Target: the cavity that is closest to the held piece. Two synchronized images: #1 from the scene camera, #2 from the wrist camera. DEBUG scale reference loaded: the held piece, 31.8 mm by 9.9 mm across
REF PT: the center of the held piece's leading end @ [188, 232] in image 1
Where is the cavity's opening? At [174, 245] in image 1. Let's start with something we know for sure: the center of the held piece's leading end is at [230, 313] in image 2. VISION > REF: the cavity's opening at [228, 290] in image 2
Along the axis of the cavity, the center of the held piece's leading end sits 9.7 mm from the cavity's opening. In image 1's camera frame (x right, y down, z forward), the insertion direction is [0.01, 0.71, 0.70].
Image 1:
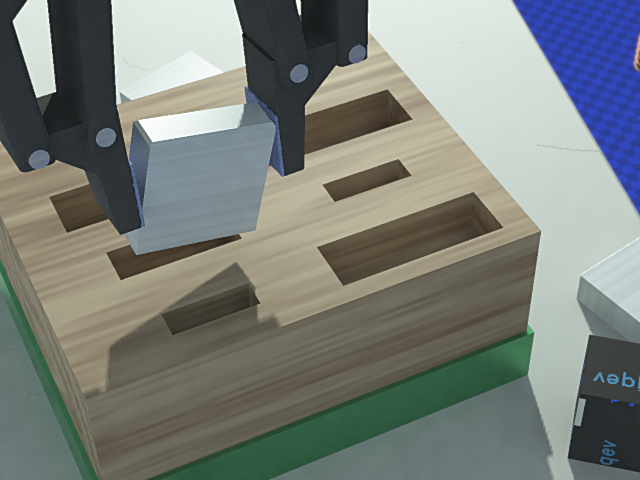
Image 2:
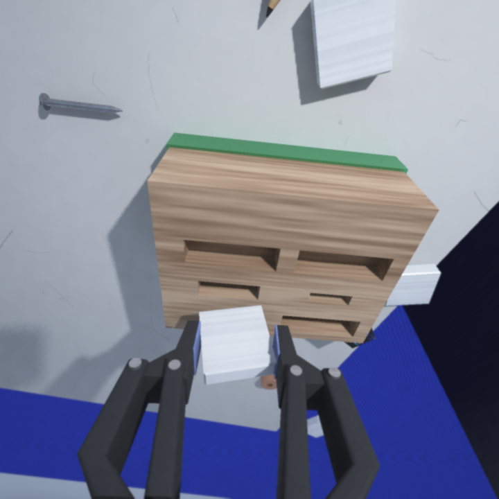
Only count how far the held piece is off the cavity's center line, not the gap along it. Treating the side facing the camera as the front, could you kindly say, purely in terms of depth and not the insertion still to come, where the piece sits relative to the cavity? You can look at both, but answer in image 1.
In front of it
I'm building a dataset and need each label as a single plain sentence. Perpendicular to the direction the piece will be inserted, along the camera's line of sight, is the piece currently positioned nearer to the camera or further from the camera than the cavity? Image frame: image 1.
It is positioned nearer to the camera.
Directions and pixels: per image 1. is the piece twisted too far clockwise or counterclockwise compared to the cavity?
counterclockwise
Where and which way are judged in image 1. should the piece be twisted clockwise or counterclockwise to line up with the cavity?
clockwise
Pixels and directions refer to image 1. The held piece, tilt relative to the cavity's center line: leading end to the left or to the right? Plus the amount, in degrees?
Left, 12 degrees
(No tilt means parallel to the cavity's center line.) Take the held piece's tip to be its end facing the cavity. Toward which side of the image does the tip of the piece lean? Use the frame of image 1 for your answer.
Left
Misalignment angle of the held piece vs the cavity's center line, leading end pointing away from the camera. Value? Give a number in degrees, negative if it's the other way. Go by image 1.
-3
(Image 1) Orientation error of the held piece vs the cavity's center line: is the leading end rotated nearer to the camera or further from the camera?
Nearer
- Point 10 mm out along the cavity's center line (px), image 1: [170, 216]
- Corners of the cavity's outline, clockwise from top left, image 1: [106, 252], [225, 212], [242, 238], [120, 280]
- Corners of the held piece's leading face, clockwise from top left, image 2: [200, 311], [259, 305], [257, 315], [201, 321]
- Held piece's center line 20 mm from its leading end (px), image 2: [236, 347]
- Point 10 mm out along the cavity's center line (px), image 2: [227, 305]
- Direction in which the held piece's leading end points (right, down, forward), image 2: [-0.18, -0.64, 0.75]
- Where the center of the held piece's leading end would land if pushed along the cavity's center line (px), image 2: [231, 299]
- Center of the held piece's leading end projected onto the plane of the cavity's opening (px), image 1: [191, 259]
